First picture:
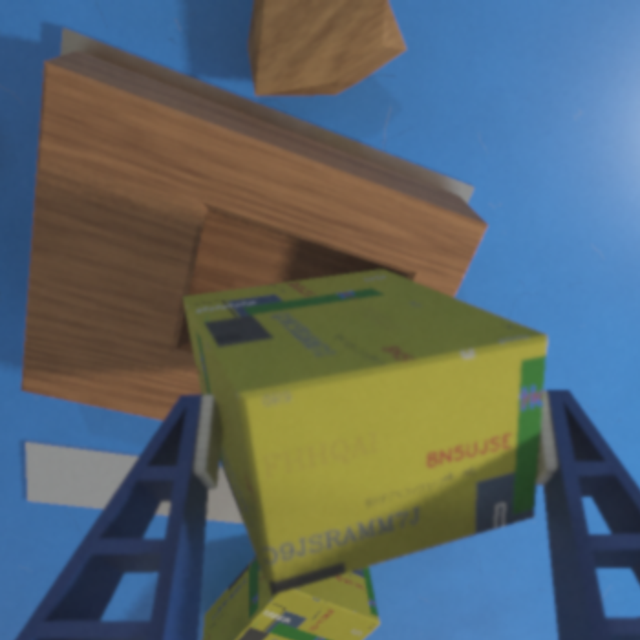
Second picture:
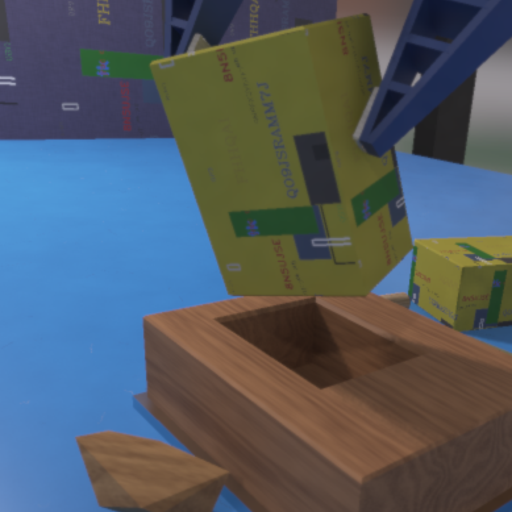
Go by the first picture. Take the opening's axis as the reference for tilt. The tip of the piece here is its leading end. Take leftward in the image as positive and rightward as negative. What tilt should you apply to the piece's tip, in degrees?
-13.7°

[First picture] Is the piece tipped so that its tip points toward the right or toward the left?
Its tip points toward the left.

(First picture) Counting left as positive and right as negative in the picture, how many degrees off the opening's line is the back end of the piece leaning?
-13.7°

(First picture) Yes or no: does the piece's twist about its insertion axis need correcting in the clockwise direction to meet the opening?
Yes

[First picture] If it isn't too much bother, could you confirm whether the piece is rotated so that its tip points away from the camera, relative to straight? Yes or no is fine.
Yes
